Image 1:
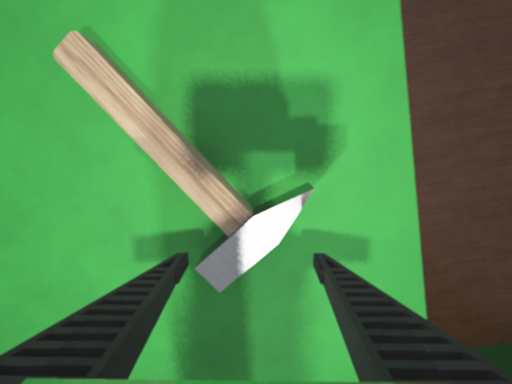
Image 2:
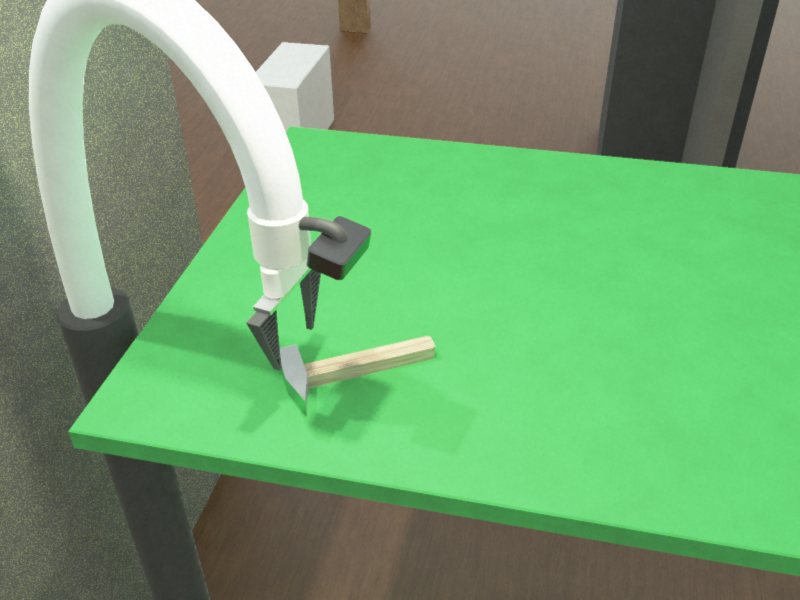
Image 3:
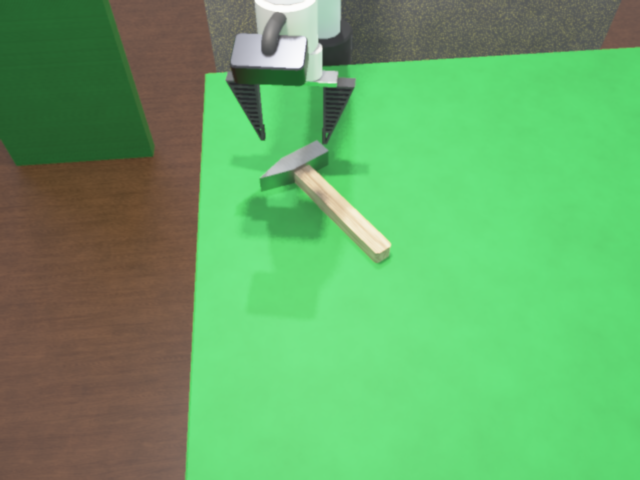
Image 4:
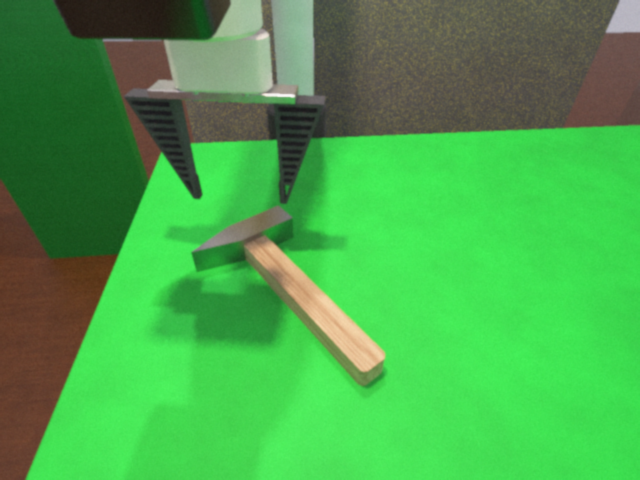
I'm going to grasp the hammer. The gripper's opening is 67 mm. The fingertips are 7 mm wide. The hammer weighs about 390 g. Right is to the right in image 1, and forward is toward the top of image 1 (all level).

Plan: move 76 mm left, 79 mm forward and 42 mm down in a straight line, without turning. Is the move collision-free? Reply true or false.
true
